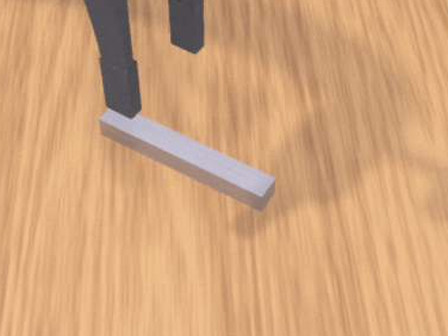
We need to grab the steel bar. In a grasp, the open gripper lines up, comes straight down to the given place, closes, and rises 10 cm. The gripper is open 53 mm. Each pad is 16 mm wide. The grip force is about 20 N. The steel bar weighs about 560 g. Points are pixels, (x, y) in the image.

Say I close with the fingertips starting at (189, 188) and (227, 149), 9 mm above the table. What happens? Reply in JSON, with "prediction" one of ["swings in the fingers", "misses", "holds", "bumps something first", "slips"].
{"prediction": "holds"}
